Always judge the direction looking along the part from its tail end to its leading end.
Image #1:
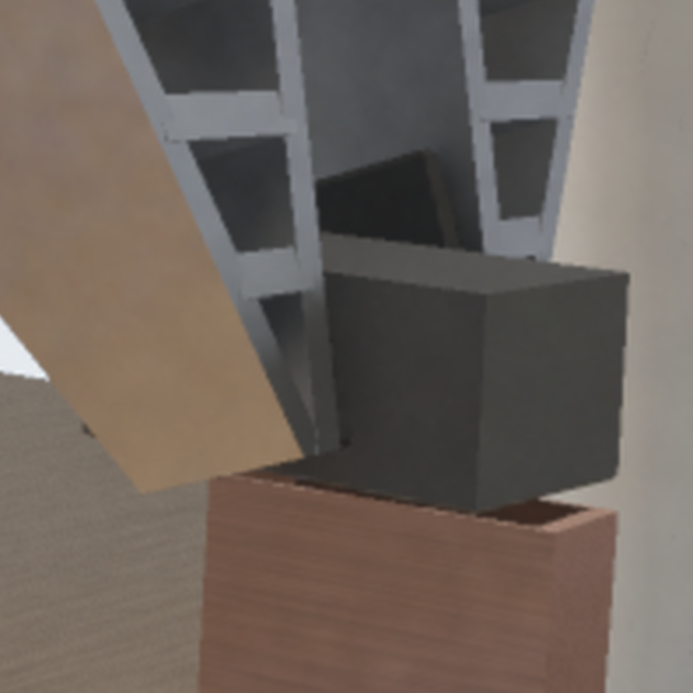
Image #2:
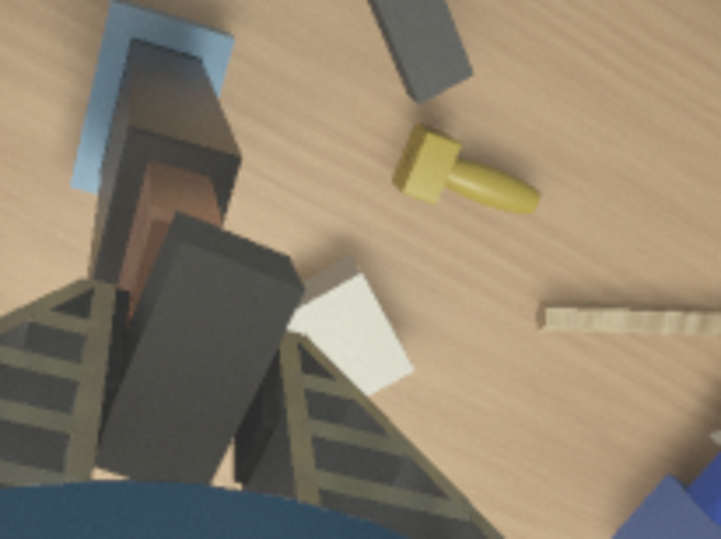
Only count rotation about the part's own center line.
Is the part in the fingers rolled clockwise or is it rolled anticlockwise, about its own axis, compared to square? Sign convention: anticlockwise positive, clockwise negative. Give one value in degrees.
-7
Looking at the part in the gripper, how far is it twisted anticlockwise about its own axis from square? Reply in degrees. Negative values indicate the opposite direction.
-7
